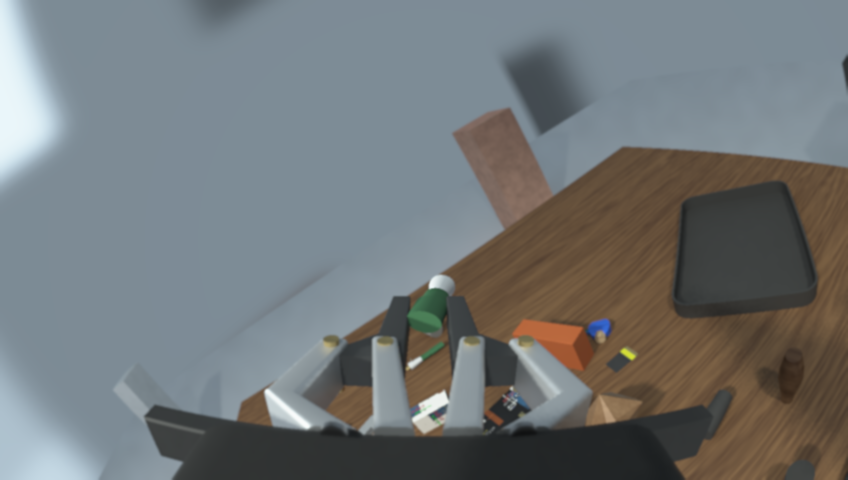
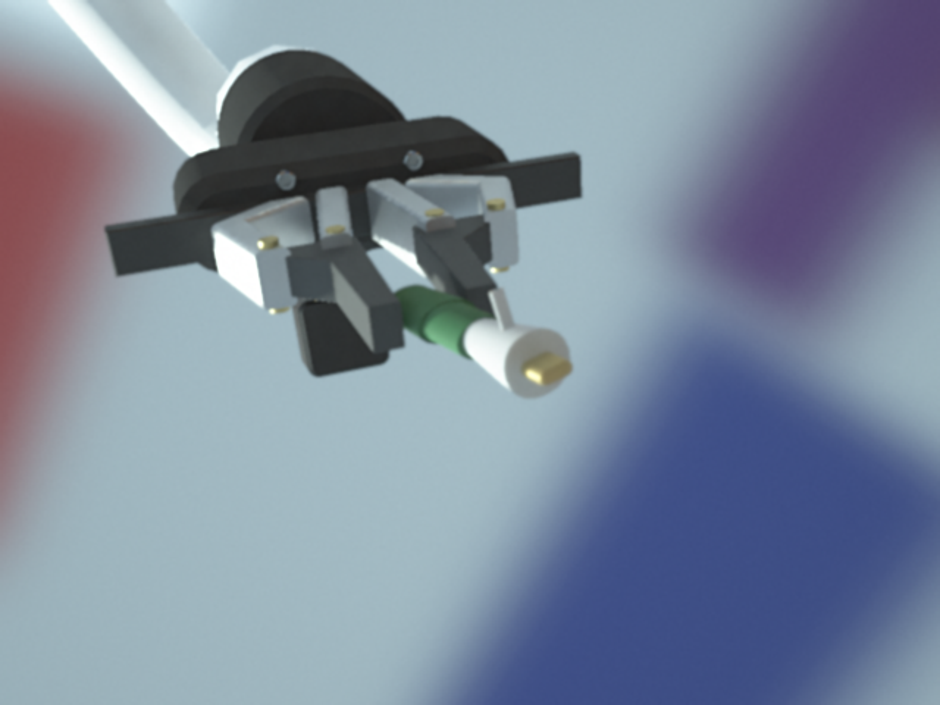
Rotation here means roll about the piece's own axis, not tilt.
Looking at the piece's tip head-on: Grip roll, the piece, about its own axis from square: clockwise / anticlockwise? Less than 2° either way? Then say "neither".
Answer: Anticlockwise
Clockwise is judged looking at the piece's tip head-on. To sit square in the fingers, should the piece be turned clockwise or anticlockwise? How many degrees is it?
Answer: Clockwise, 11°
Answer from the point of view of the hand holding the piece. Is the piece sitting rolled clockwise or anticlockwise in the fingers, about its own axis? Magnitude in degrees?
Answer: Clockwise, 11°
